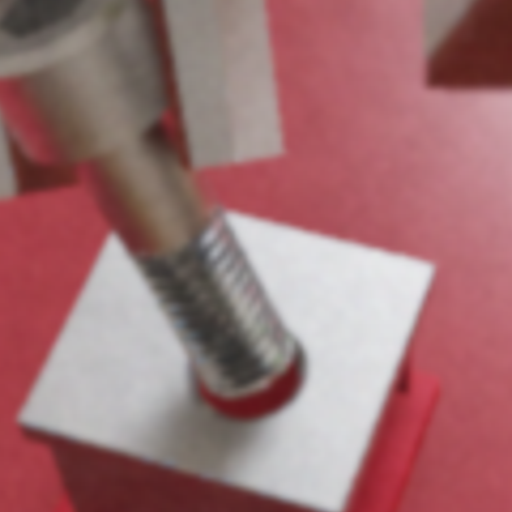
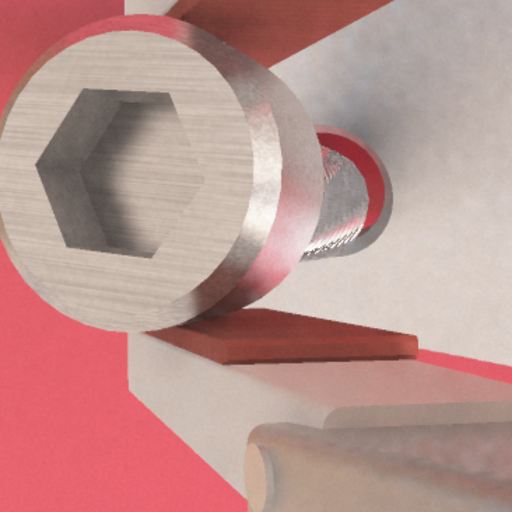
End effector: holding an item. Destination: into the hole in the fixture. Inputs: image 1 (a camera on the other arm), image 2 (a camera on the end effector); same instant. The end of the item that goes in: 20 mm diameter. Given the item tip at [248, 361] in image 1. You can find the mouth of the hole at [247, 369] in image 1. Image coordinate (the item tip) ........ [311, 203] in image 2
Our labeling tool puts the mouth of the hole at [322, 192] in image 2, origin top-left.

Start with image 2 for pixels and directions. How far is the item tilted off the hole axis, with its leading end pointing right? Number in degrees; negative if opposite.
-4
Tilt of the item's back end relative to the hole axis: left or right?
right
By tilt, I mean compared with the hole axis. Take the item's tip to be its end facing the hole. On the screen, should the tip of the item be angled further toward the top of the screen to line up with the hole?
Yes
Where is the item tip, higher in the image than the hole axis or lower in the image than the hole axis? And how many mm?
lower, 0.8 mm
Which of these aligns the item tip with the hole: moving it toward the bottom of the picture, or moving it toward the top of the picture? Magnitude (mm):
up, 0.8 mm
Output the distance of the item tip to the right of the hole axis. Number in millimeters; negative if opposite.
-0.4
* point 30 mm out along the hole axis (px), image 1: [234, 279]
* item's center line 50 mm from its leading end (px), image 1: [135, 162]
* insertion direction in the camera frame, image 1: [0.03, 0.49, 0.87]
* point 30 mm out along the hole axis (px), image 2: [251, 258]
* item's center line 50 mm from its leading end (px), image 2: [222, 189]
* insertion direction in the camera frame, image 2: [0.55, -0.37, 0.75]
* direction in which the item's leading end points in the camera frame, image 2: [0.45, 0.00, 0.89]
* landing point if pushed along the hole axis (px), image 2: [319, 196]
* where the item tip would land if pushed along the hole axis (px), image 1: [250, 372]
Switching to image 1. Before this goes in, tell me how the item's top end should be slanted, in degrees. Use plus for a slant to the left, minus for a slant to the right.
-17°
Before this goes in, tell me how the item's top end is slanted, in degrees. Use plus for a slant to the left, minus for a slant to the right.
+17°
